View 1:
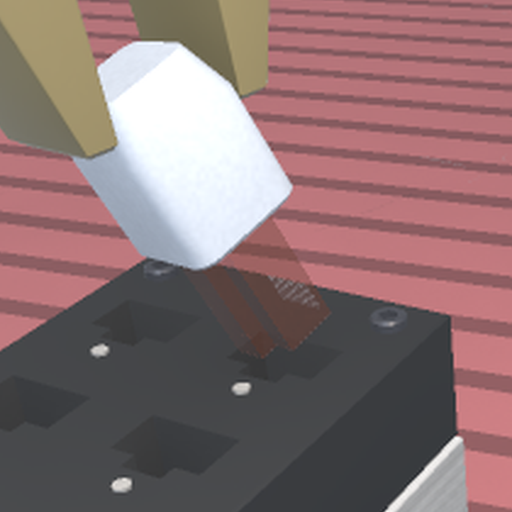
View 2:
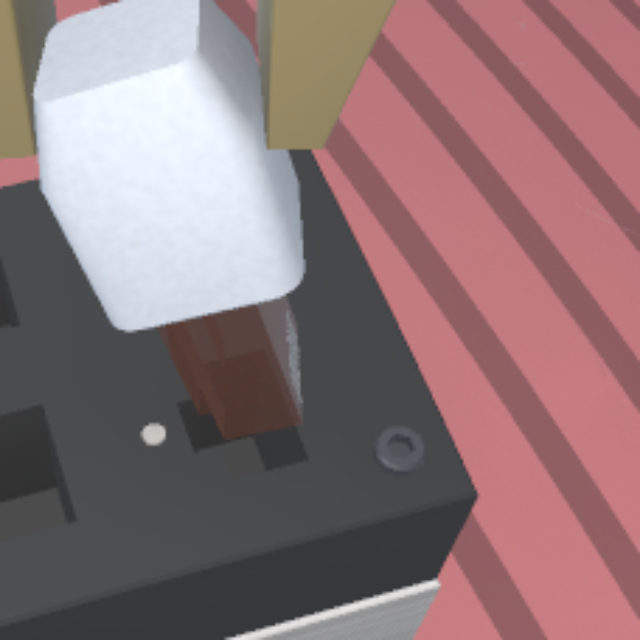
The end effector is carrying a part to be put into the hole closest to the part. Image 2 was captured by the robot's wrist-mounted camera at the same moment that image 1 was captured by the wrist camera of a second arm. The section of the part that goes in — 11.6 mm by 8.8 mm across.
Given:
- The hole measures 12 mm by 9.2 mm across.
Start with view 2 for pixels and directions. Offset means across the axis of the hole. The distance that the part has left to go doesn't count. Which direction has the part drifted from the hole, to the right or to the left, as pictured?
It has drifted to the right.
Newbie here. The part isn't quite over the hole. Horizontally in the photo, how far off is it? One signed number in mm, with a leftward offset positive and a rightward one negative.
-0.9 mm
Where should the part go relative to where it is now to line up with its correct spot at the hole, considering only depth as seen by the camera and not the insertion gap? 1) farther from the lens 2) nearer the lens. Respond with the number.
2
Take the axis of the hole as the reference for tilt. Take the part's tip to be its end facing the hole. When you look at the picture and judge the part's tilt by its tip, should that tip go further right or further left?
The tip should go further left.
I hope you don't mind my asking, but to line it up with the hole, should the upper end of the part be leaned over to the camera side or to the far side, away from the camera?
Camera side
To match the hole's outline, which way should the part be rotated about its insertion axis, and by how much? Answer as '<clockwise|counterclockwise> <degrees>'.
counterclockwise 16.7
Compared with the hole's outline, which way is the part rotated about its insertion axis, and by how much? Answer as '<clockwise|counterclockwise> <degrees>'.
clockwise 16.7
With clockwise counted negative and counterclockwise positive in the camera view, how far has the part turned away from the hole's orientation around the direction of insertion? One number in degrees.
-16.7°
